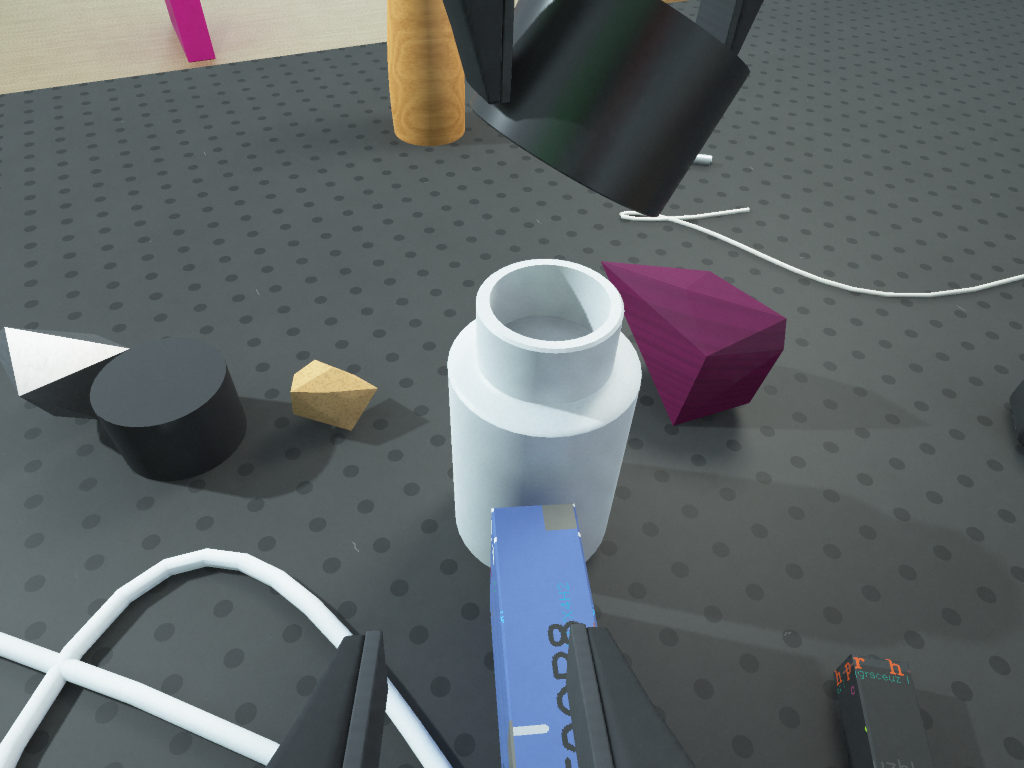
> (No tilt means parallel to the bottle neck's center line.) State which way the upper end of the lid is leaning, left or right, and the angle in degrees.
Right, 24.9 degrees
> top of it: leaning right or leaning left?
right
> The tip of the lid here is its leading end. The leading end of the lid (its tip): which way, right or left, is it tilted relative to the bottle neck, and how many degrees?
Left, 24.9°
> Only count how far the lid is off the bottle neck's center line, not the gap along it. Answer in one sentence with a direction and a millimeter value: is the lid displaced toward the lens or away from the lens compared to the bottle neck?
It is displaced 5.6 mm toward the lens.
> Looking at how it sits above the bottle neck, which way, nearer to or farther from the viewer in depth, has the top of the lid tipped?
Away from the viewer
